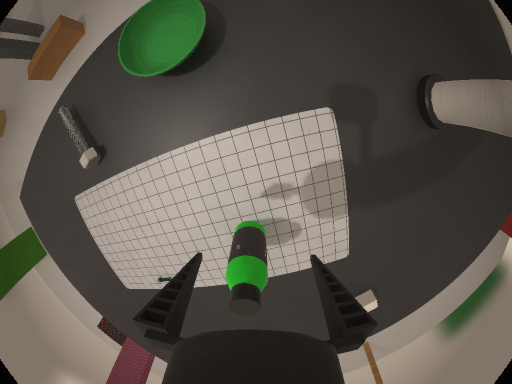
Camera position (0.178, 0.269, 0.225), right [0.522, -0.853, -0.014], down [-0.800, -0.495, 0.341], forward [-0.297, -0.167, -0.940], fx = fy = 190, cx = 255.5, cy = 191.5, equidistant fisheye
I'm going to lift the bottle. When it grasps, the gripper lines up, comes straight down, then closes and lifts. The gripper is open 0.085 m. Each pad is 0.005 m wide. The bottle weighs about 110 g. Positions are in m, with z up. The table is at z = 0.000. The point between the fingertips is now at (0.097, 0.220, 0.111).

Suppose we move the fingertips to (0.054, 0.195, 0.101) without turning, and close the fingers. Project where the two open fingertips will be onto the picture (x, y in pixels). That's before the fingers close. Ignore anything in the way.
(212, 286) and (299, 288)

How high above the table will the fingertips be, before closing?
0.101 m

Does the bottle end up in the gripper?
Yes

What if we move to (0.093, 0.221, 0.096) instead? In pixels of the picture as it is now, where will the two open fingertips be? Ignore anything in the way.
(204, 246) and (302, 248)

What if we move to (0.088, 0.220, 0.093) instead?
(203, 248) and (299, 250)
